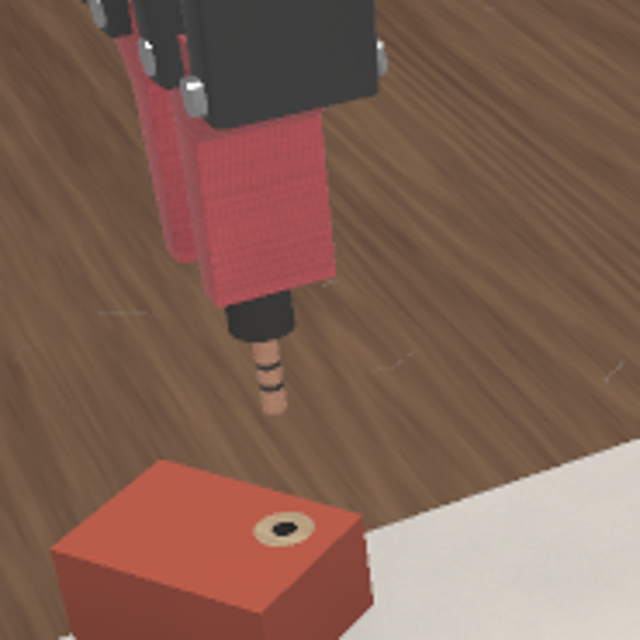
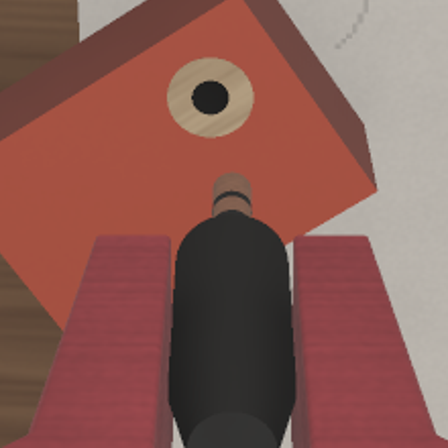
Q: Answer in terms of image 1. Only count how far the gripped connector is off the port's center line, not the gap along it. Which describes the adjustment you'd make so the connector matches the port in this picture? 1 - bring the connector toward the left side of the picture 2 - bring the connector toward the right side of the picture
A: 1
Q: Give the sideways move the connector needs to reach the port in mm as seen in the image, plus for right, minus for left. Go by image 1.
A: -1 mm
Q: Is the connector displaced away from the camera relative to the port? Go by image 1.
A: No
